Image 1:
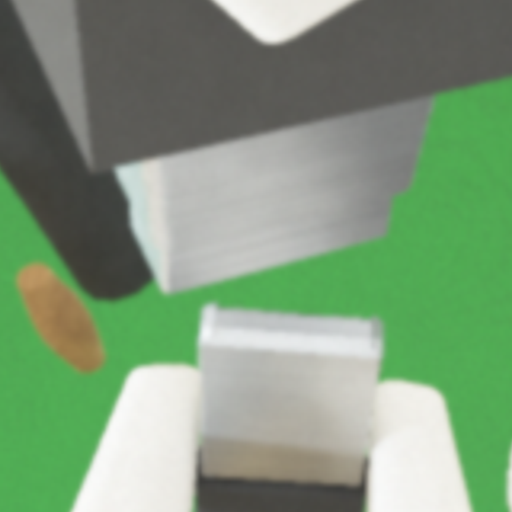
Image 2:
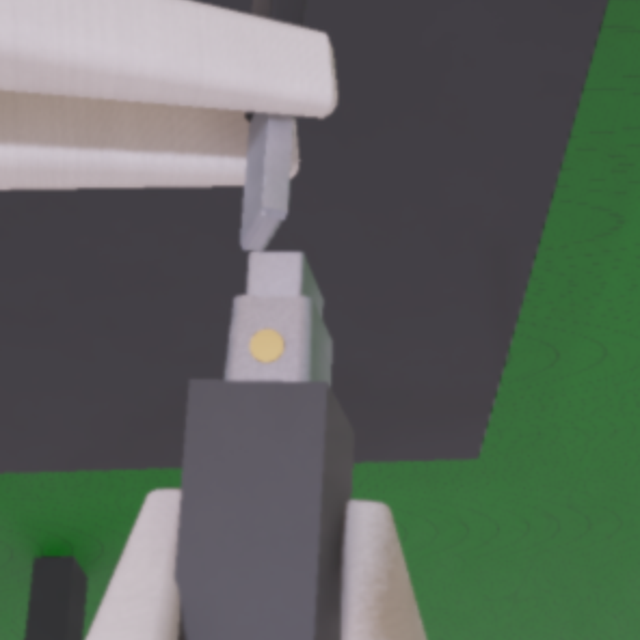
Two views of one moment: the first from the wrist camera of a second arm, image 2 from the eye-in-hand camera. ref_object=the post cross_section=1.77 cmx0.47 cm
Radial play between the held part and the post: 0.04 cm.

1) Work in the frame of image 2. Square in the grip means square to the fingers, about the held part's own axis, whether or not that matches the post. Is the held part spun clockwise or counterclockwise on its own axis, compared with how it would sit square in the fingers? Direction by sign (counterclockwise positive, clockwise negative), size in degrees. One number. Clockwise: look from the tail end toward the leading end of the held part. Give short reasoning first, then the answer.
Across its leading end, its midline runs from (262, 276) to (314, 276)
Square in the fingers, that would run from (262, 274) to (314, 279)
So it's rolled about 12° counterclockwise
=> 12
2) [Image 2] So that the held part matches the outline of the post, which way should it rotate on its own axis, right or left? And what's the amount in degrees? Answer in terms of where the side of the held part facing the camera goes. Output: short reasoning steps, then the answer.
Across its leading end, its midline runs from (262, 276) to (314, 276)
Matched to the post, that would run from (262, 272) to (313, 281)
So it's rolled about 26° left
=> Right, 26°
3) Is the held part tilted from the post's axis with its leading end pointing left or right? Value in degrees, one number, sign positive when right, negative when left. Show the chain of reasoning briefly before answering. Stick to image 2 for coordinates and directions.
Leading end at (288, 276)
50 mm back along its center line: (271, 555)
If it were straight, that would be at (271, 555)
The difference has a component of 0.0 px right
At about 5.91 px/mm, that's 0.0 / 5.91 = 0.0 mm
Its tail end leans asin(0.0 / 50) = 0° that way
=> 0
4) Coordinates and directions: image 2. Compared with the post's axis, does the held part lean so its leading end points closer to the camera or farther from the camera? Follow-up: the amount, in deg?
0°
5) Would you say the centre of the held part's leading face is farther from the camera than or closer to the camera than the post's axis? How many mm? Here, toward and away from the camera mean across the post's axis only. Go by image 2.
Closer, 2.5 mm
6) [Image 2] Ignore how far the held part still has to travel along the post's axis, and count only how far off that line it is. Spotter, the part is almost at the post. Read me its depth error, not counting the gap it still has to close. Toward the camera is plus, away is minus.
+2.5 mm
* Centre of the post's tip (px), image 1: (293, 324)
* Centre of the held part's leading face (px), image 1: (262, 230)
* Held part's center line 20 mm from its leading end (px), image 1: (268, 69)
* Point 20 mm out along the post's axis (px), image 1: (303, 183)
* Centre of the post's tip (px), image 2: (262, 234)
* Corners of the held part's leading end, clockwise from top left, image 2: (248, 250), (303, 251), (323, 299), (275, 299)
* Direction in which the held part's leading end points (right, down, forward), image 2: [0.04, -0.99, 0.16]
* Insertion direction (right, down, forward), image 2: [0.04, -0.99, 0.16]
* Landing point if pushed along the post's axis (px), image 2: (291, 231)
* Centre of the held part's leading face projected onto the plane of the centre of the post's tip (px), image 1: (260, 287)
